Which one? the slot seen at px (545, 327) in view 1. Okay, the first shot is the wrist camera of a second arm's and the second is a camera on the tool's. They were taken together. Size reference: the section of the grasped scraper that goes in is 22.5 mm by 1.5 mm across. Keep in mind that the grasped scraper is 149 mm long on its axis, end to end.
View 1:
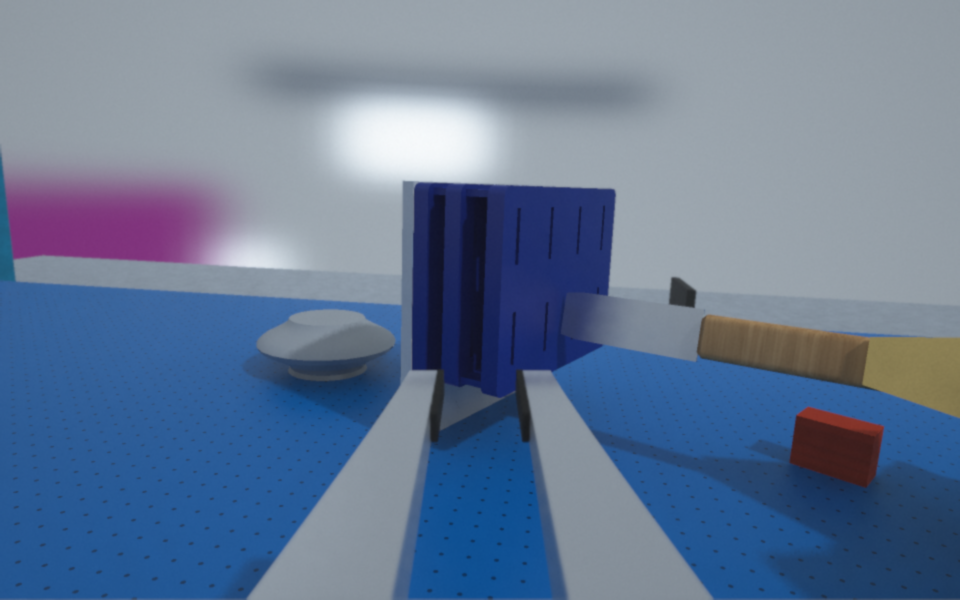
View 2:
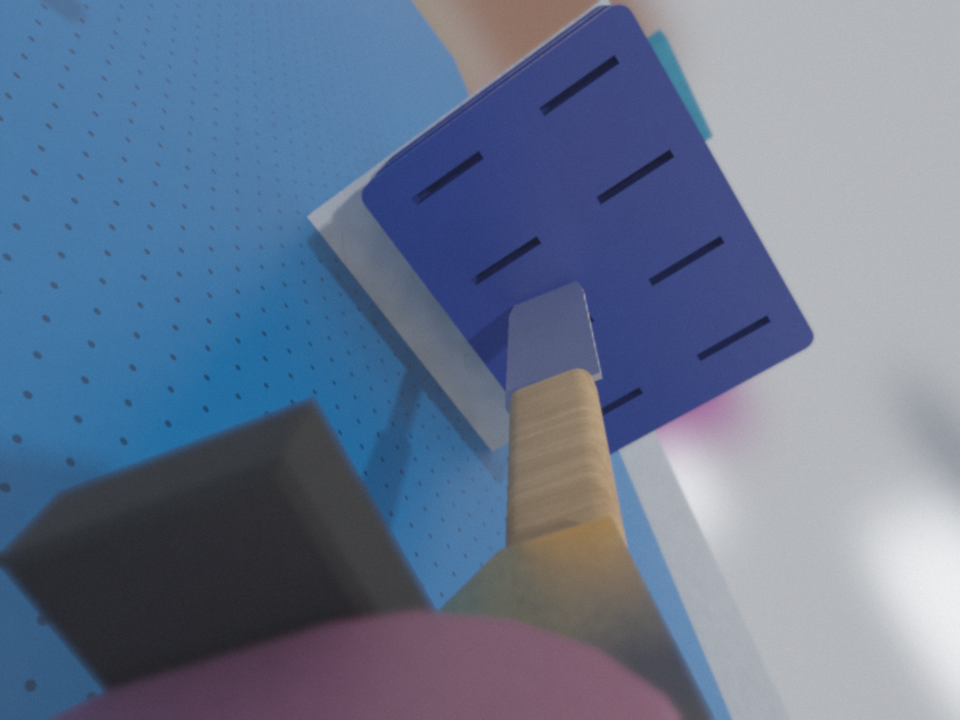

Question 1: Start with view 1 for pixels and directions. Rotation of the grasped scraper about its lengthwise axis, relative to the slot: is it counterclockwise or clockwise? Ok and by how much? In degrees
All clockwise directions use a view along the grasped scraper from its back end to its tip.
11° clockwise
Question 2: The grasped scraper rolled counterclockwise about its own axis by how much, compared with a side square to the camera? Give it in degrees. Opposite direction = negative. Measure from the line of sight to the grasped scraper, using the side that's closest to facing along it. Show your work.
Across its tip, its midline runs from (561, 333) to (566, 293)
Square to the camera, that would run from (560, 333) to (567, 293)
So it's rolled about 2° counterclockwise
=> 2
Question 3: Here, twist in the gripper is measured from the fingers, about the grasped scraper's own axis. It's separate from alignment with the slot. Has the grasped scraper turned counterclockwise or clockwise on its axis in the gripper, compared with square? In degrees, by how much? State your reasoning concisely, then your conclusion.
Across its tip, its midline runs from (561, 333) to (566, 293)
Square in the fingers, that would run from (560, 333) to (567, 293)
So it's rolled about 1° counterclockwise
=> 1° counterclockwise
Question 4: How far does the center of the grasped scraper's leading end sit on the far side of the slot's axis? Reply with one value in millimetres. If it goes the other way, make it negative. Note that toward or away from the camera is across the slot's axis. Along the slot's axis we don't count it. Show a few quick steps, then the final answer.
View 1: tip at (564, 313), slot at (545, 327)
View 2: tip at (545, 294), slot at (505, 261)
Let g be the gap along the axis, d the offset away from view 1's camera, and s the offset downward in view 1
s ≈ -7.9 mm
In view 1 it looks 7.5 mm out along the axis: 0.89 g + 0.45 d + 0.01 s = 7.5
In view 2 it looks 8.9 mm out along the axis: 0.3 g + 0.87 d + 0.39 s = 8.9
Solving: g = 1.9 mm, d = 13.1 mm
=> 13.1
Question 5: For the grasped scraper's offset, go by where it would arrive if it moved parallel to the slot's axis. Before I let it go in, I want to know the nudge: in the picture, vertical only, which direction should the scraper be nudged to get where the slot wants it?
Down
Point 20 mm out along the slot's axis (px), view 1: (585, 334)
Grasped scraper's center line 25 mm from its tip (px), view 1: (613, 321)
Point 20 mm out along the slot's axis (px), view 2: (503, 283)
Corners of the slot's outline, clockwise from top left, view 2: (470, 279), (536, 236), (541, 243), (475, 286)
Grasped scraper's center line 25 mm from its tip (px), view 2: (547, 326)
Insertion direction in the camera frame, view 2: [0.05, -0.42, 0.91]
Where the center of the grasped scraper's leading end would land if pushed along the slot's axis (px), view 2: (545, 292)
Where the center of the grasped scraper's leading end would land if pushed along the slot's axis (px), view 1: (560, 312)
